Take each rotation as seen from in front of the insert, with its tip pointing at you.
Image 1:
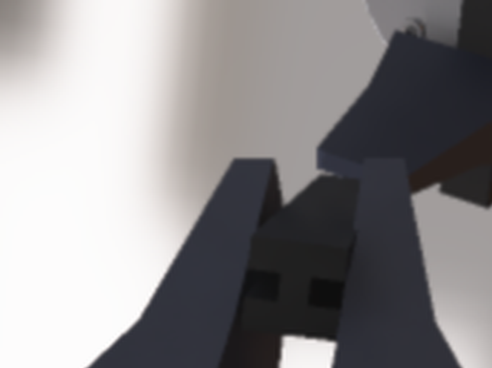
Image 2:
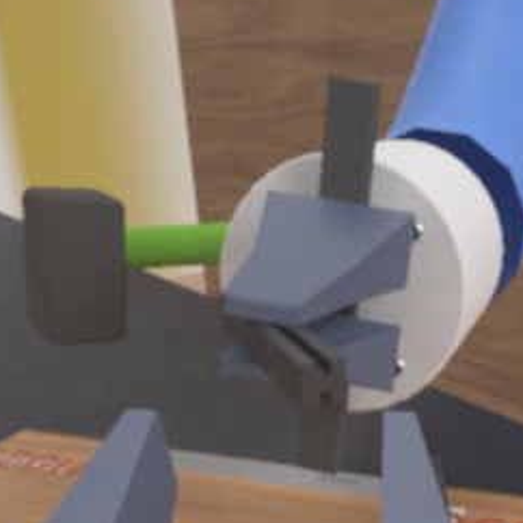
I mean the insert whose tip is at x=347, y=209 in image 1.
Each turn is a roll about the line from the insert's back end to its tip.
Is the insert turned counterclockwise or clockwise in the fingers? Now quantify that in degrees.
8 degrees counterclockwise
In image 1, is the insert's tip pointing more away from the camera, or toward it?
Away
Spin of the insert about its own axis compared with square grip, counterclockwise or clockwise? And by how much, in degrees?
8 degrees counterclockwise
